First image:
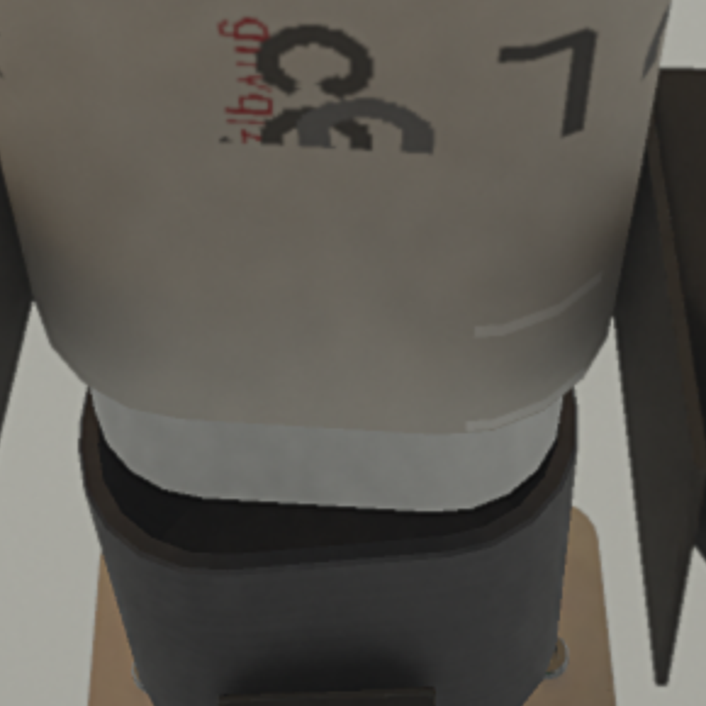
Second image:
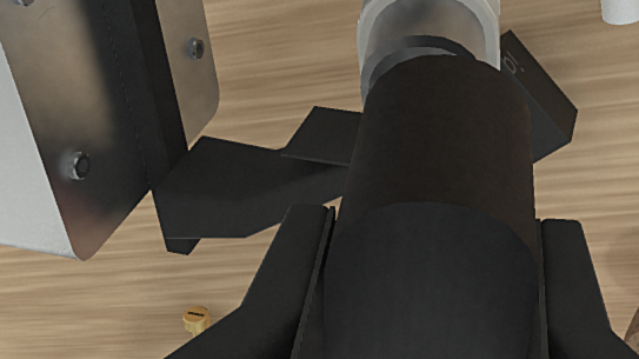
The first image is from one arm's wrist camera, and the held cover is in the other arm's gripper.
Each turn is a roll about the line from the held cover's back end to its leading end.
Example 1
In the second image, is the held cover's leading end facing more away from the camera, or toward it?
away
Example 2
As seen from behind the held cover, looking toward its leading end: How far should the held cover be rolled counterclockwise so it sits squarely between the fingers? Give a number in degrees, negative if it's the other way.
3.1
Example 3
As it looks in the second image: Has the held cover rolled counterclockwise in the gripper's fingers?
no
